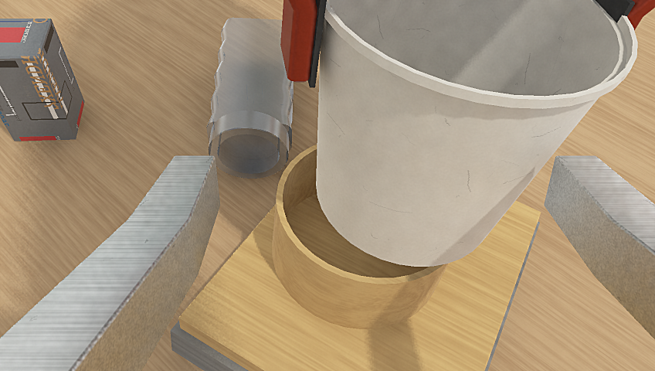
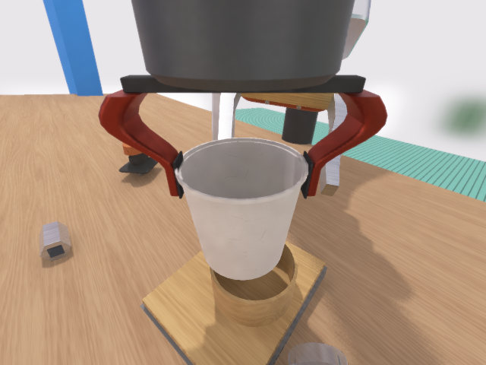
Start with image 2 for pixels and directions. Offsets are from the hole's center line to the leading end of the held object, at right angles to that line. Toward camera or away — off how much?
4.6 mm away from the camera.

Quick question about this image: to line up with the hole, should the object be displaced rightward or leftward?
It should be displaced rightward.

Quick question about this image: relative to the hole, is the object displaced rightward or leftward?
It's displaced leftward.
